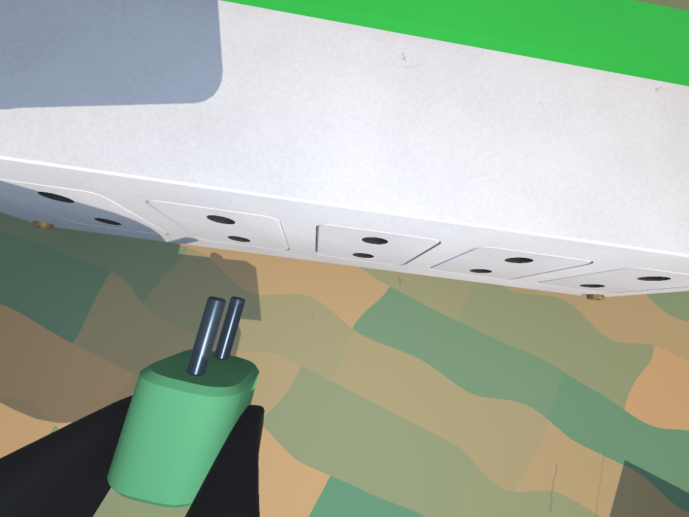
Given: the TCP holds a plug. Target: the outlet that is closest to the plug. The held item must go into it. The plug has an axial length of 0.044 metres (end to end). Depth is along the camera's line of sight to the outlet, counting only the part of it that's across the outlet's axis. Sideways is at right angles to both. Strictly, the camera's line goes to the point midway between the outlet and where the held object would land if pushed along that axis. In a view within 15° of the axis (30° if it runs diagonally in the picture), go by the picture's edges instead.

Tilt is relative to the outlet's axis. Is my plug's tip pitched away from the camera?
No.

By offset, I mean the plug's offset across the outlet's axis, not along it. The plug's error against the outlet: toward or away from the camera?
Away

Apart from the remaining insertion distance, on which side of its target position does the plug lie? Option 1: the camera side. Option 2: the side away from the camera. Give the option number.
2

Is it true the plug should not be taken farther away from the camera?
Yes

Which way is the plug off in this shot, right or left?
It's off to the right.

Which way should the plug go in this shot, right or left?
It should go left.

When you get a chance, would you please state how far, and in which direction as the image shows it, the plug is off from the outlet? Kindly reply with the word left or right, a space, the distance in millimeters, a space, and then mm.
right 2.7 mm

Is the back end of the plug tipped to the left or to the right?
left

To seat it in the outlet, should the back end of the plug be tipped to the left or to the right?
right
